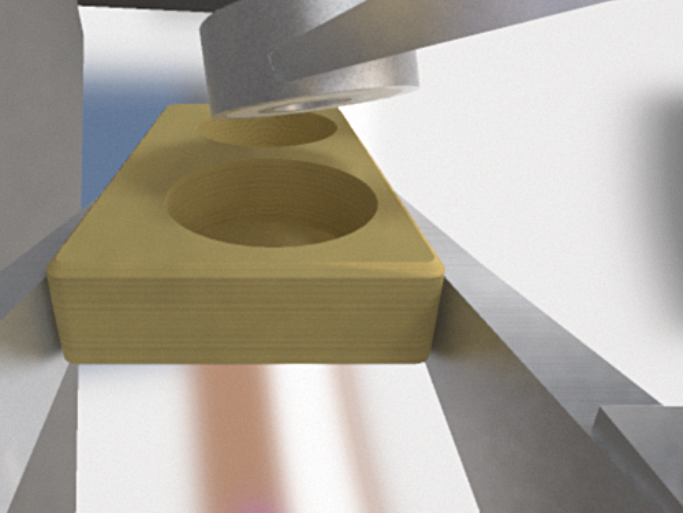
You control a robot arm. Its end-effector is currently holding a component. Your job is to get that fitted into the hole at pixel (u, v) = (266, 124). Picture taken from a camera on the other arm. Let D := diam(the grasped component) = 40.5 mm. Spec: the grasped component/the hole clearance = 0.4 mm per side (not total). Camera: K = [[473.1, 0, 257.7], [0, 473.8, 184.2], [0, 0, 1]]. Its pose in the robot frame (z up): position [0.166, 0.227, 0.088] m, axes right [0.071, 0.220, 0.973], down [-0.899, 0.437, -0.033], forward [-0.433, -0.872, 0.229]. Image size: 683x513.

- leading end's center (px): (312, 104)
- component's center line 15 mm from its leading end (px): (303, 27)
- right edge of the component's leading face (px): (415, 90)
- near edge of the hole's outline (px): (263, 146)
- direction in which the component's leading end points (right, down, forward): [0.13, 0.99, 0.07]
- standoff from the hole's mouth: 16 mm
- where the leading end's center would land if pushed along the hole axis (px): (309, 180)
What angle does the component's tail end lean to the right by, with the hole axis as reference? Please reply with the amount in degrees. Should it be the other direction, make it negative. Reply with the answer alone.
-9
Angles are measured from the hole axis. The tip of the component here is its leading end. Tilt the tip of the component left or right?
Left
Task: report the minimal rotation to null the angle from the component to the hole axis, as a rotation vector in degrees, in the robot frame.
[1, -3, 20]
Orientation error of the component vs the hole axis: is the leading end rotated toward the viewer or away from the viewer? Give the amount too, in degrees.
toward, 18°
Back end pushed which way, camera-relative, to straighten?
Toward the camera.
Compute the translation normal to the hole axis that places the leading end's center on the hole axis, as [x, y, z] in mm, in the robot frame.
[-2.6, -43.4, 1.5]
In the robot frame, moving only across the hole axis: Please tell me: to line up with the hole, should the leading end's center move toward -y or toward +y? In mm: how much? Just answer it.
-y, 43 mm
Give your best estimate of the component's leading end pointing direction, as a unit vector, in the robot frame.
[-0.91, 0.40, 0.11]
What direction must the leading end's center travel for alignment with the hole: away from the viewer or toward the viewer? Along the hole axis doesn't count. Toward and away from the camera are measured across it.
away
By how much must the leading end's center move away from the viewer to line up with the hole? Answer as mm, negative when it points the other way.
42
